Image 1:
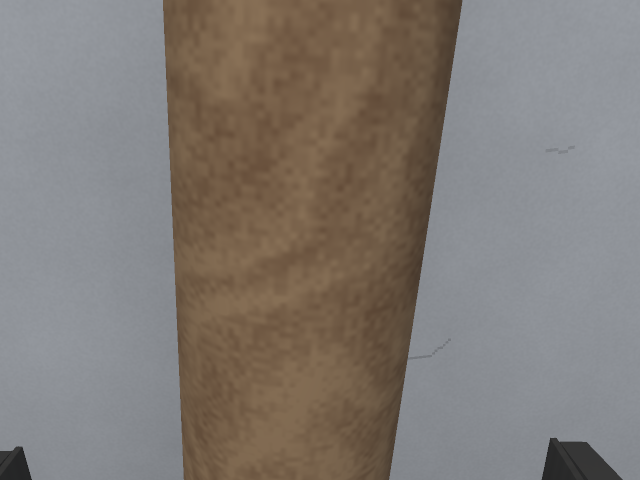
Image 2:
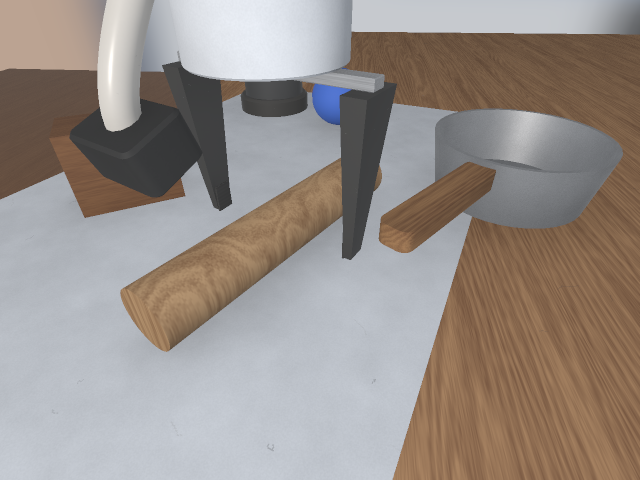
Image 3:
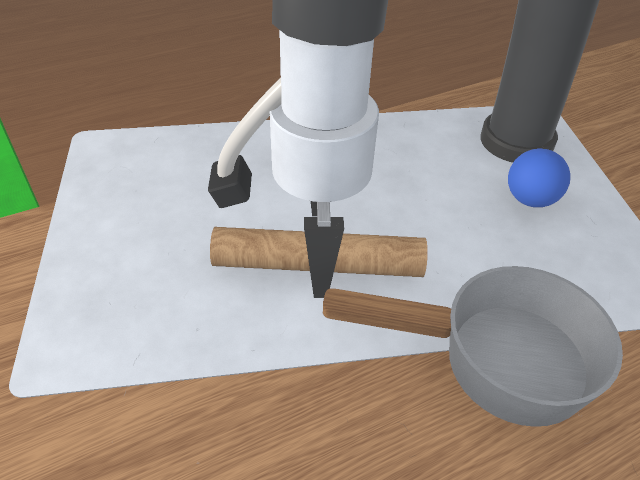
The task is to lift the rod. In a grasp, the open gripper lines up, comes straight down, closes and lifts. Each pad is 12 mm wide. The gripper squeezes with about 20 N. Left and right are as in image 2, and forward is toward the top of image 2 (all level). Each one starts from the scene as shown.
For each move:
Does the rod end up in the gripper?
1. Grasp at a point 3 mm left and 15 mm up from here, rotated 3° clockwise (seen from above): No
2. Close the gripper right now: Yes
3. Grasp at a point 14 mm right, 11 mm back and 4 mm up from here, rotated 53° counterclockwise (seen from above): No
